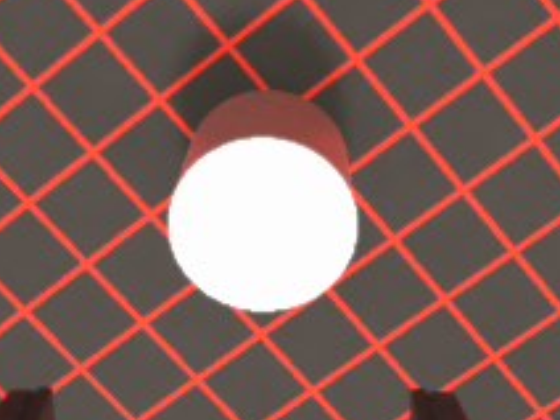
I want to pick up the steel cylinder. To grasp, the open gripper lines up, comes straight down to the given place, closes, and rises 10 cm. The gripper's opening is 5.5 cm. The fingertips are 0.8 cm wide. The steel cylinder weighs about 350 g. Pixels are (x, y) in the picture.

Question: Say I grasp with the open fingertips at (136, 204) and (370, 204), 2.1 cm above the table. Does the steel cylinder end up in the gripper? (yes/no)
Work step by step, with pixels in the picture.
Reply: Way in: clear.
The fingers overlap it by 1.2 cm from their tips.
Width at the pads: 4.1 cm
Once gripped, the pads press on it head-on.
Weight: about 350 g
Center of mass: (265, 194), 0.1 cm horizontally from the middle of where it's gripped
The pads can hold that.
Answer: yes
